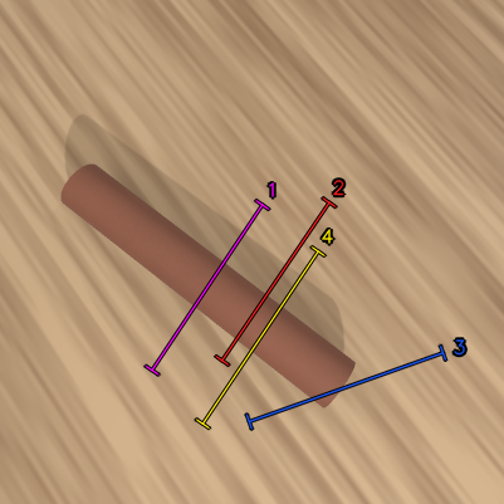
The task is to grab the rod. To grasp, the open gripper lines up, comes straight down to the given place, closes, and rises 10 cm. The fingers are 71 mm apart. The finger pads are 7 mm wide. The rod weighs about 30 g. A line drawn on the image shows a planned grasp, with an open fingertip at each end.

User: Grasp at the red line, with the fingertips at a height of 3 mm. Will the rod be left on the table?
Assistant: No.
